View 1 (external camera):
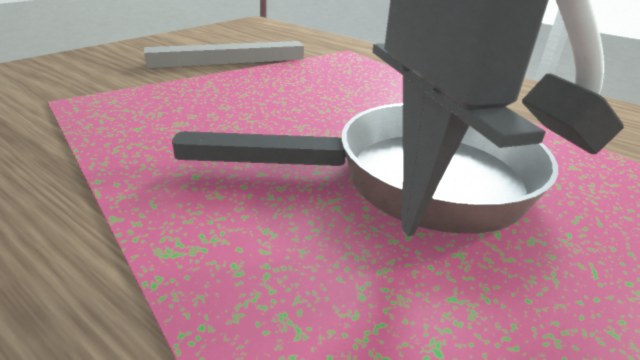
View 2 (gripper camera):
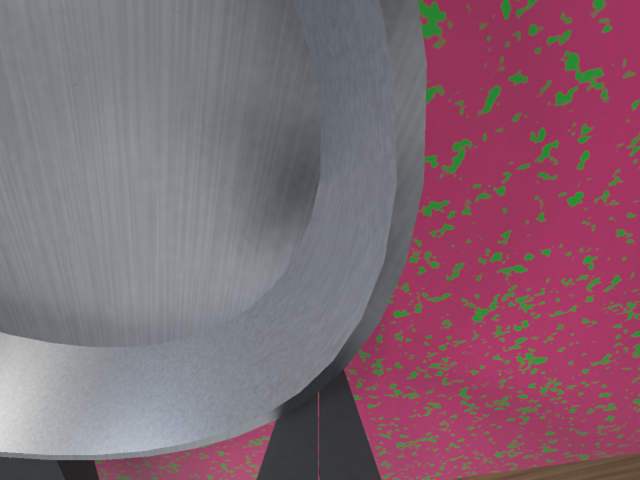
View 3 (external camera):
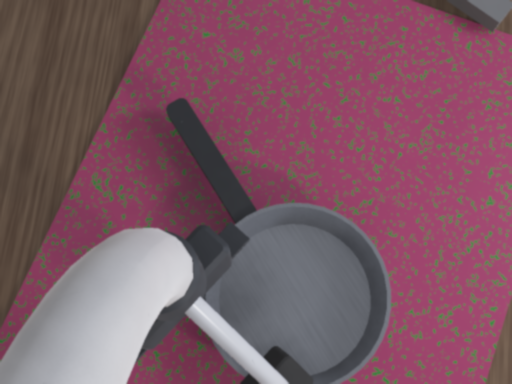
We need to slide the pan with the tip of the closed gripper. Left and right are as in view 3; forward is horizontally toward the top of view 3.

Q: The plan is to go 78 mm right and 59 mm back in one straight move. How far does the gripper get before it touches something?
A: About 1 mm
